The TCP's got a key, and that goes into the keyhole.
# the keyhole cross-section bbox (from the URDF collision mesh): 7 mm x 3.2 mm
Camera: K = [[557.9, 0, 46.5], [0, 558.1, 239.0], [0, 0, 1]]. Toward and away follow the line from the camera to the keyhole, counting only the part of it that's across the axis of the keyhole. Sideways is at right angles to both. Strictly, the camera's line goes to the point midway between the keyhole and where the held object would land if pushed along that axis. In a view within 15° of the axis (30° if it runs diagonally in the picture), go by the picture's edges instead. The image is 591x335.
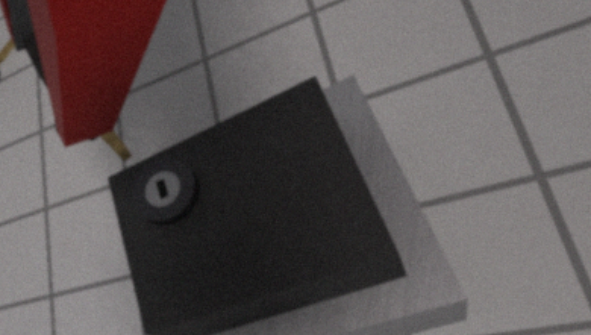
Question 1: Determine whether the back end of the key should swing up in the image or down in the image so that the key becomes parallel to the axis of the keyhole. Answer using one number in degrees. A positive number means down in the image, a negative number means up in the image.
5
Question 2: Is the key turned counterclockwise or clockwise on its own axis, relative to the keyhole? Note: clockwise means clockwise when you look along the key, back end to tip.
counterclockwise
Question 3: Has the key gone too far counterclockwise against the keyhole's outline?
Yes
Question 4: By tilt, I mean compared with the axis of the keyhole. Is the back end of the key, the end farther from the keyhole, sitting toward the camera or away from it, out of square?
Toward the camera
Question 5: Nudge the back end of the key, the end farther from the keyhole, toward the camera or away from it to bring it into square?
Away from it
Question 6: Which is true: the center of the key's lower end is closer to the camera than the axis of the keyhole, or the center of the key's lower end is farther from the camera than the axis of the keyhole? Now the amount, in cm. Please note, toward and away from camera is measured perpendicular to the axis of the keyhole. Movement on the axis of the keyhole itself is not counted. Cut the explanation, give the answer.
closer, 0.41 cm
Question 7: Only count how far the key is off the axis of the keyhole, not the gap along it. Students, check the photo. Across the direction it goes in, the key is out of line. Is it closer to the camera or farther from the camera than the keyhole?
Closer
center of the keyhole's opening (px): x=162, y=189
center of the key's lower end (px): x=127, y=156
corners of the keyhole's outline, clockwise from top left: x=155, y=182, x=163, y=178, x=169, y=196, x=160, y=199
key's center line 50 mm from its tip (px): x=40, y=57
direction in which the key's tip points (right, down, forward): [0.49, 0.30, 0.82]
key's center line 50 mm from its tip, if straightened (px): x=20, y=69
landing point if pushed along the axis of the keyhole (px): x=172, y=193
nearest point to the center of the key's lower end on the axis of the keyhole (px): x=116, y=152
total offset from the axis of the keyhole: 0.42 cm
